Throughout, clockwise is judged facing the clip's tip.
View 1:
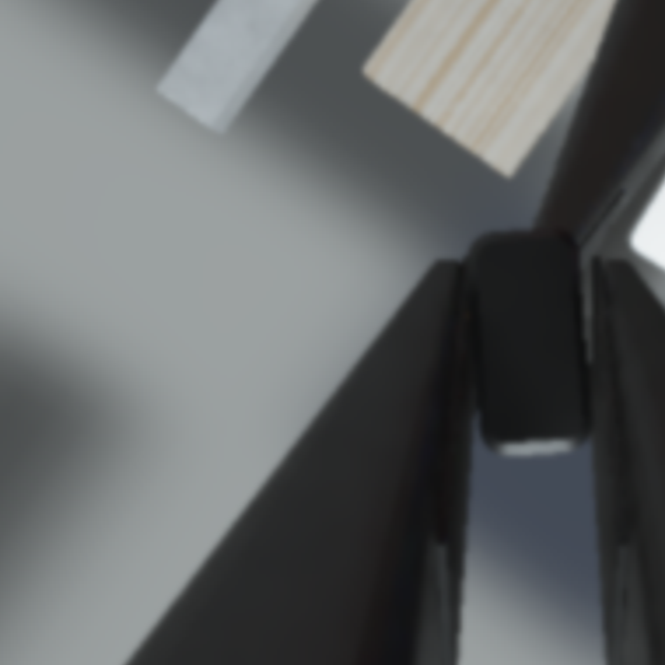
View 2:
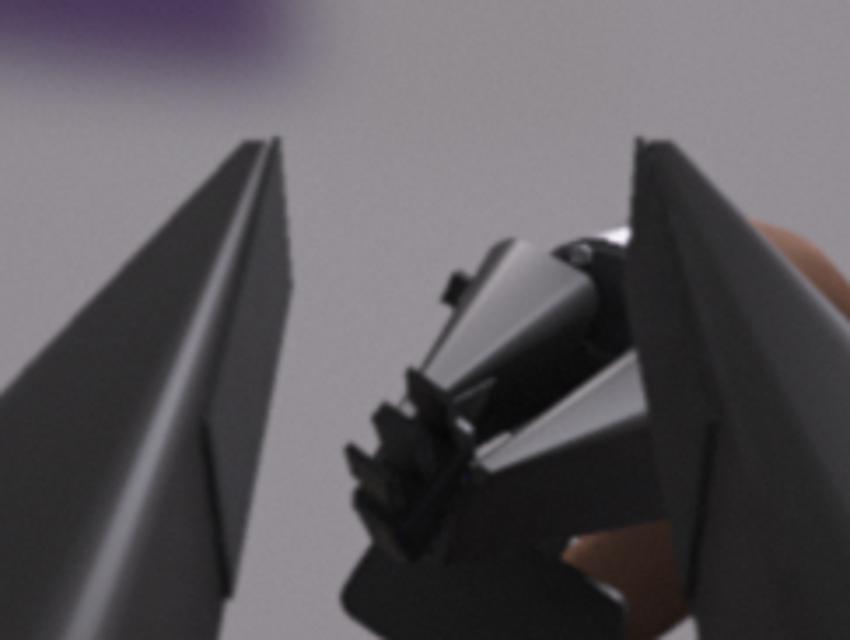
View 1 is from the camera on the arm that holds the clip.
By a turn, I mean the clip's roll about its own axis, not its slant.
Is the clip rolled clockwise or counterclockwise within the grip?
clockwise
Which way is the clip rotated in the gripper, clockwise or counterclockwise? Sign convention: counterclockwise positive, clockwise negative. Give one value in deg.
-4
